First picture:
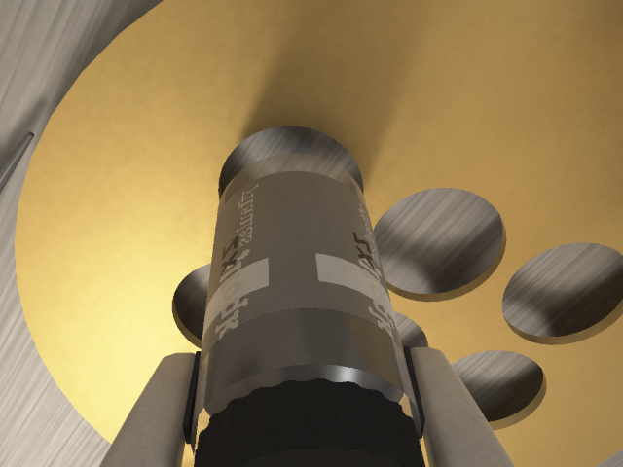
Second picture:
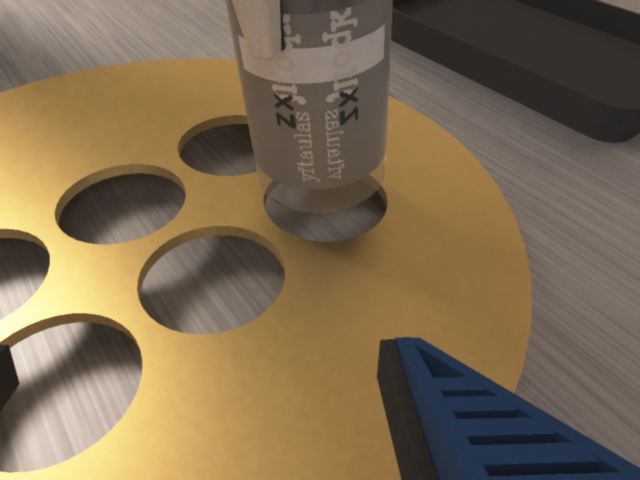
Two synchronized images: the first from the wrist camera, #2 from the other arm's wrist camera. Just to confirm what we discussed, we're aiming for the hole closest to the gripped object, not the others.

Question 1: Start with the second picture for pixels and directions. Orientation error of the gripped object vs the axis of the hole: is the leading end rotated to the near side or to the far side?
far side
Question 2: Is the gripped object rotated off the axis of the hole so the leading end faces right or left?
right
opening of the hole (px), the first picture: (291, 194)
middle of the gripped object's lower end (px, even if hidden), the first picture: (292, 215)
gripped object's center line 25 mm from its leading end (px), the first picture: (296, 274)
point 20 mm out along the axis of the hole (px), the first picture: (288, 231)
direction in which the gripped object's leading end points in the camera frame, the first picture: [-0.06, -0.58, 0.81]
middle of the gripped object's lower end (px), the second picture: (322, 174)
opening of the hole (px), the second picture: (325, 198)
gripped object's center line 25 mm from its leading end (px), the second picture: (316, 104)
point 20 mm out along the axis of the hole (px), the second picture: (326, 147)
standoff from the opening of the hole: 10 mm
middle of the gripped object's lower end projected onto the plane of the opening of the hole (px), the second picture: (321, 198)
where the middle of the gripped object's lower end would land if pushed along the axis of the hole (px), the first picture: (293, 197)
